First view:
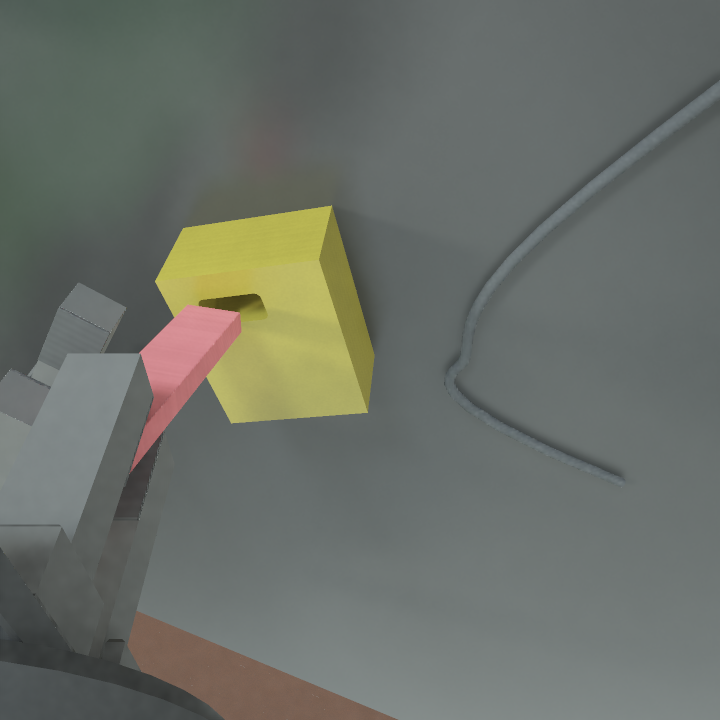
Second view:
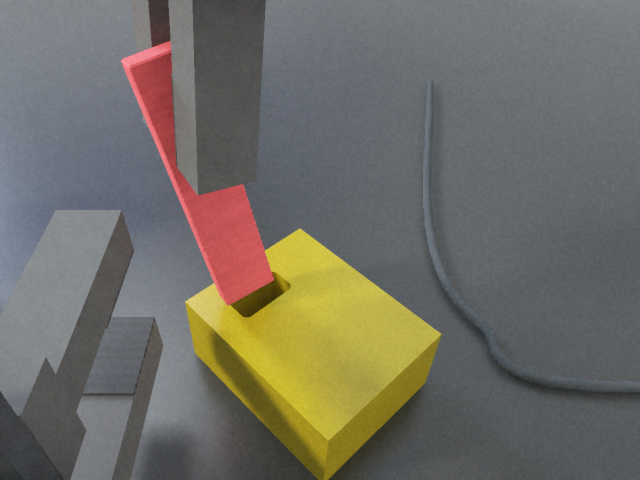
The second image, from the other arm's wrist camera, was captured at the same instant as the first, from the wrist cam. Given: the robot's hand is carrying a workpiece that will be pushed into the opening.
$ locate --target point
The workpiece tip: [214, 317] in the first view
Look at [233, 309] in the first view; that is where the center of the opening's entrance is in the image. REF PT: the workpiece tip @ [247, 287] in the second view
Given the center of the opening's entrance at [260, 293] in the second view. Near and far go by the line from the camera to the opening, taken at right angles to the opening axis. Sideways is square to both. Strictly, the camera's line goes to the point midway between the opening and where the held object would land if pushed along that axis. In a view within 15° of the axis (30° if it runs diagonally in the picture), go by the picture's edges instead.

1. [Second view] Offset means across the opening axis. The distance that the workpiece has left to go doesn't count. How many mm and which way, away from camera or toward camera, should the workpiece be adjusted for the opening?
1.2 mm away from the camera.
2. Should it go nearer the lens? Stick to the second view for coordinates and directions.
No
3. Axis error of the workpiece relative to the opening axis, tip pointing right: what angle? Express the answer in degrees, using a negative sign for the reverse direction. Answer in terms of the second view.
+12
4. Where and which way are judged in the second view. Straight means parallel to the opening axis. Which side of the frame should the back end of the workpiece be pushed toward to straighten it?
Right
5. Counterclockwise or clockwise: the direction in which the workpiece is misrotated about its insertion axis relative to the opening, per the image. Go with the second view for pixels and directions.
clockwise
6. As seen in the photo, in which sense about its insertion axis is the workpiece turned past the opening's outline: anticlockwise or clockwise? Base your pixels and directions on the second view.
clockwise
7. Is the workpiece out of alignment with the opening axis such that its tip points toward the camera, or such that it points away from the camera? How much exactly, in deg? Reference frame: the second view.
toward, 6°
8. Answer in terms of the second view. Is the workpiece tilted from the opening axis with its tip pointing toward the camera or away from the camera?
toward
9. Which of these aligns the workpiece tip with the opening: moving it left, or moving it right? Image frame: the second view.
right
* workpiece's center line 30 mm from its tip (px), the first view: [163, 375]
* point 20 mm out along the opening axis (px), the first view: [215, 357]
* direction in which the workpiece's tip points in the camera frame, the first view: [0.24, -0.53, 0.82]
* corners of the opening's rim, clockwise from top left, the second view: [226, 301], [273, 269], [293, 286], [246, 319]
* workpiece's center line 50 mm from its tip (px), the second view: [194, 146]
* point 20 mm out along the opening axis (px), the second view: [258, 248]
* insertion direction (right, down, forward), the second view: [-0.05, 0.71, 0.70]
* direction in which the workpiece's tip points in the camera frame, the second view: [0.18, 0.75, 0.63]
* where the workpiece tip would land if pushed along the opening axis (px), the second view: [247, 297]
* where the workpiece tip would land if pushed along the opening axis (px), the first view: [218, 307]
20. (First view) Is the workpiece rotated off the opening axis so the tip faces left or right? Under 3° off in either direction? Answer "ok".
right
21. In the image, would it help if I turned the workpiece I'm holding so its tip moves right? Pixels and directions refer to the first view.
No
